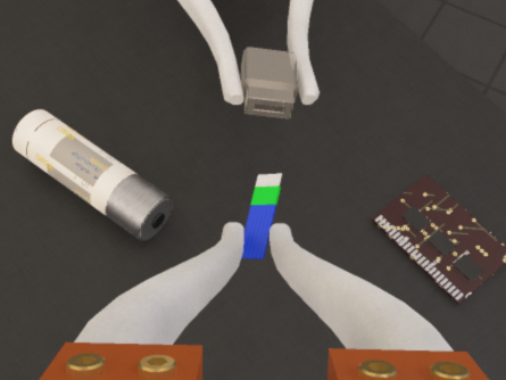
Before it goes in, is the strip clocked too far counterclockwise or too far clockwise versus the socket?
counterclockwise
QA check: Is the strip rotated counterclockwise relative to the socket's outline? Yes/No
Yes
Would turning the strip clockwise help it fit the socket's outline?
Yes.
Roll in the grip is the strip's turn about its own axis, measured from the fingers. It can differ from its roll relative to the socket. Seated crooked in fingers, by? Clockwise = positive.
-30.4°
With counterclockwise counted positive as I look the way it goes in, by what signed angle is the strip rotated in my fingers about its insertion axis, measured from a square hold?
30.4°
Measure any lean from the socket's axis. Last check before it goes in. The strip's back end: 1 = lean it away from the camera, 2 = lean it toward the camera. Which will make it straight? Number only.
2
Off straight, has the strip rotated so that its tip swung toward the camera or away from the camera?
Toward the camera
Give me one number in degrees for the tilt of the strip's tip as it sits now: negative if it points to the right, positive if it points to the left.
-13.0°
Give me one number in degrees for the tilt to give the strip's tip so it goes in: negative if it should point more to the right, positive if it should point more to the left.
+13.0°
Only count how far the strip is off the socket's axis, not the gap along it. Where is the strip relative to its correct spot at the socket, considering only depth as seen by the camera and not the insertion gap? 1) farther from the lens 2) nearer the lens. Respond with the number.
1
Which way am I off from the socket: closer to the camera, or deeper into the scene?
Deeper into the scene.
